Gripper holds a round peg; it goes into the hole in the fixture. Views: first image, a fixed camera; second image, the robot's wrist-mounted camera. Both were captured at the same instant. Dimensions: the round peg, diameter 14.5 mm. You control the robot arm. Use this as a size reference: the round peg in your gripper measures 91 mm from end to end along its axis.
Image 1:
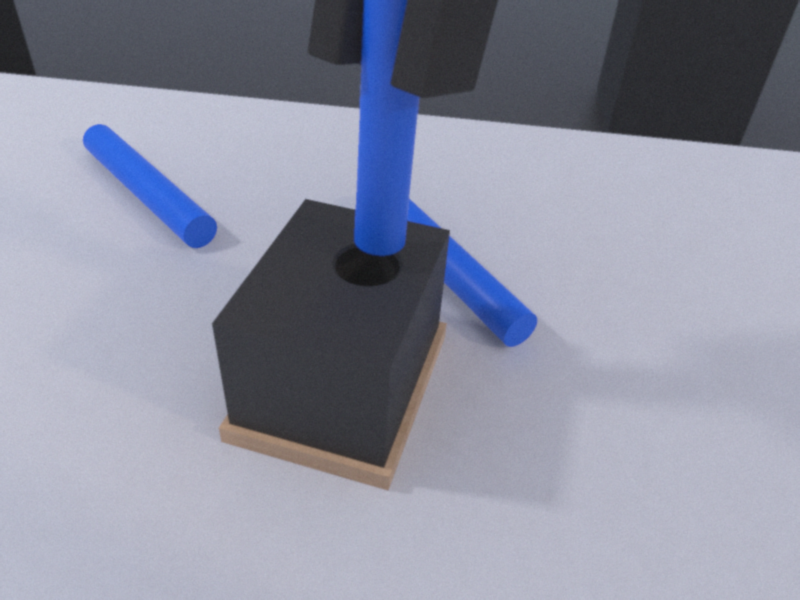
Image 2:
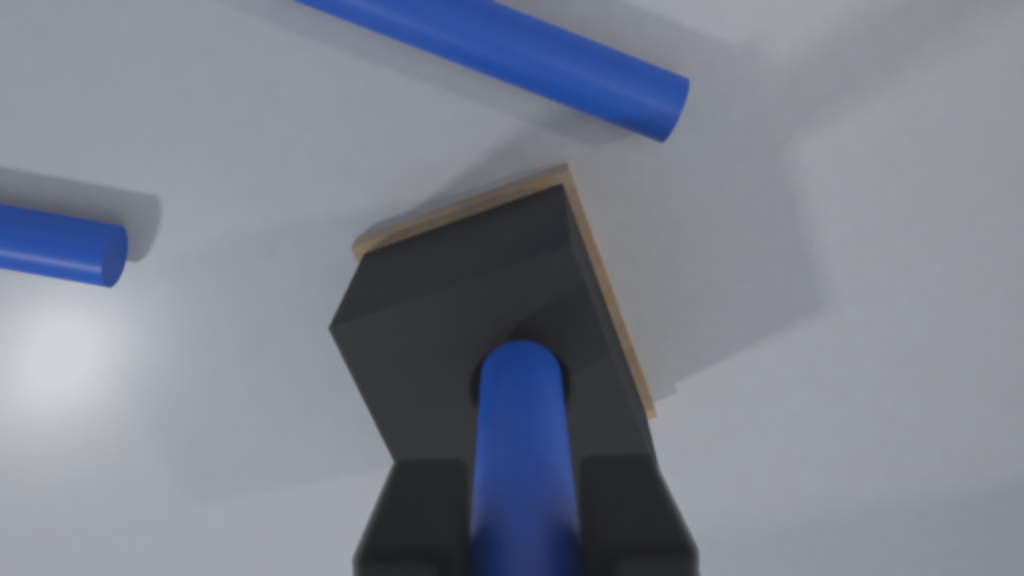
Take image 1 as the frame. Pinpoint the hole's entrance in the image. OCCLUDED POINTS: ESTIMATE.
(367, 263)
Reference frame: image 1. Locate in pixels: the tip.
(379, 239)
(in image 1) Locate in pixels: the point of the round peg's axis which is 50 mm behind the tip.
(391, 70)
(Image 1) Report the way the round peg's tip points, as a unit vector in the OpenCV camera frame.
[-0.08, 0.76, 0.65]
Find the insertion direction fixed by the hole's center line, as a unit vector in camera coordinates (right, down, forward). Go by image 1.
[-0.05, 0.75, 0.66]
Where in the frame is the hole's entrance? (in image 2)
(521, 389)
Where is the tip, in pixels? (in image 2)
(520, 377)
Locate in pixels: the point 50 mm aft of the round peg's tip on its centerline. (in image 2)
(525, 548)
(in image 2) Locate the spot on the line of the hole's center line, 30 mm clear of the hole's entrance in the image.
(521, 480)
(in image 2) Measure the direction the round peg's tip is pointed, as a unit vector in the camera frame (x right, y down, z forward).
[0.00, -0.36, 0.93]
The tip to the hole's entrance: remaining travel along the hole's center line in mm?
5 mm
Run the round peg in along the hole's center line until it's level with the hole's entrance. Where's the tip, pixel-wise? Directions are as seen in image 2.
(521, 363)
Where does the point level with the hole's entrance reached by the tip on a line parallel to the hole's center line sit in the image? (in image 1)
(379, 254)
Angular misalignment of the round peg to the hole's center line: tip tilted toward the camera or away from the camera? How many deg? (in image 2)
Away, 1 deg
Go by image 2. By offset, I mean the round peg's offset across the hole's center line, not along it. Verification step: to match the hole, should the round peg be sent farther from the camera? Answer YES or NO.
YES
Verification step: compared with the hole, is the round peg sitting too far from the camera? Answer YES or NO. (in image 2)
NO
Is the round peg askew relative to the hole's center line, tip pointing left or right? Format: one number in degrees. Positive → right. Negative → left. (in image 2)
-1
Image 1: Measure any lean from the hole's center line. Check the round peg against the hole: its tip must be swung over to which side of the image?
Right
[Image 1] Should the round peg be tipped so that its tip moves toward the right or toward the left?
Its tip should move toward the right.
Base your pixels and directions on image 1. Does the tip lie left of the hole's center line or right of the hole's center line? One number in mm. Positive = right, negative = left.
3
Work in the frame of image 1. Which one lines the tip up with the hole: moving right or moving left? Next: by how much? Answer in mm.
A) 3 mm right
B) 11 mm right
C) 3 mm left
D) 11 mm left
C
